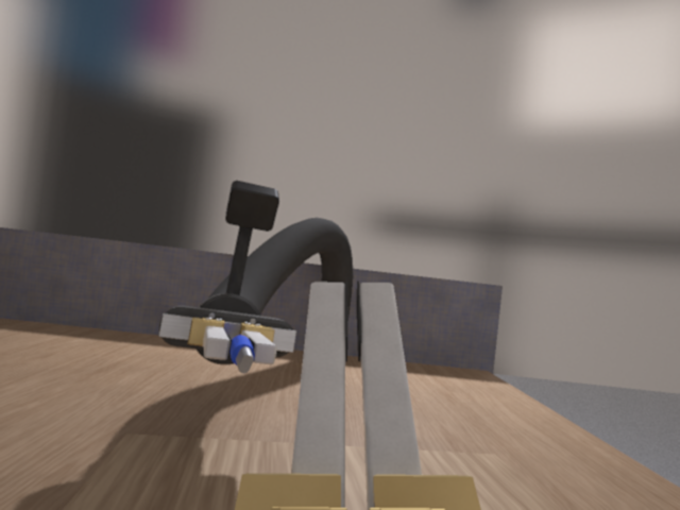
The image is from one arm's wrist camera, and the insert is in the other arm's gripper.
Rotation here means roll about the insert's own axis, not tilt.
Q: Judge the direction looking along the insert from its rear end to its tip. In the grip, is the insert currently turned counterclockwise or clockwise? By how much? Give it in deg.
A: Counterclockwise, 15°

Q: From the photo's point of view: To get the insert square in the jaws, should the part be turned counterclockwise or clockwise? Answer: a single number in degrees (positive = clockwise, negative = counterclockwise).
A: -15

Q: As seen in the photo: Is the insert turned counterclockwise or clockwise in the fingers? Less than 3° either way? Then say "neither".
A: Clockwise
